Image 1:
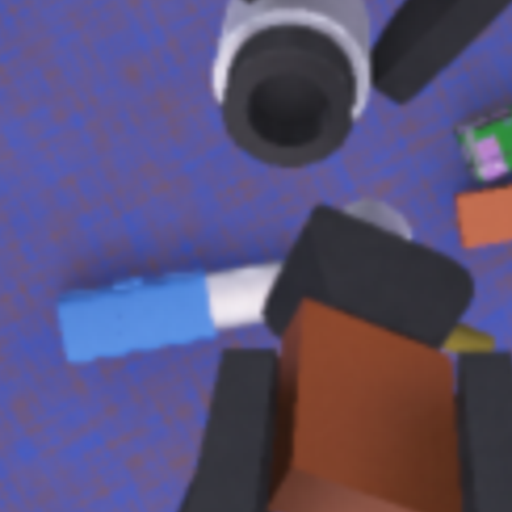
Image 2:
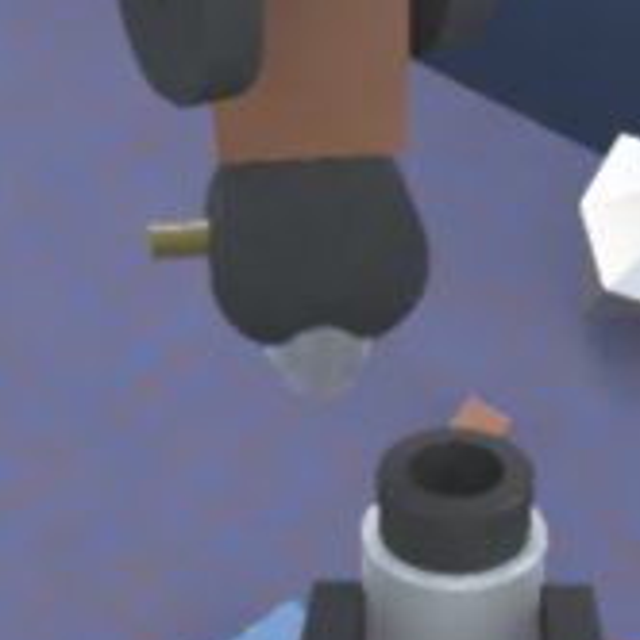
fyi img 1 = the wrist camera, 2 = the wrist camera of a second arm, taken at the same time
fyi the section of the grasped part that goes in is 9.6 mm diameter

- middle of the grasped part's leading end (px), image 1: x=368, y=221
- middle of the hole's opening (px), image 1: x=288, y=111
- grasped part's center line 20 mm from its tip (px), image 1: x=367, y=324
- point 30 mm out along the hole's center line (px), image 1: x=272, y=252
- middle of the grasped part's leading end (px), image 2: x=320, y=381
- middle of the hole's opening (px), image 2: x=455, y=468
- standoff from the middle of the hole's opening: 0.9 cm
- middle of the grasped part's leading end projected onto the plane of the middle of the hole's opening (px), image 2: x=323, y=453
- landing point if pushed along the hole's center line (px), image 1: x=368, y=183
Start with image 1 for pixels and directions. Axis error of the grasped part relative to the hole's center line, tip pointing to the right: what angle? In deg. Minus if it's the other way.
0
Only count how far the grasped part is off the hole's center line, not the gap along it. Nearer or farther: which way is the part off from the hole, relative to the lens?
Farther
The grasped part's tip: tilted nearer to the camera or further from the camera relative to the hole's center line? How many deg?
0°
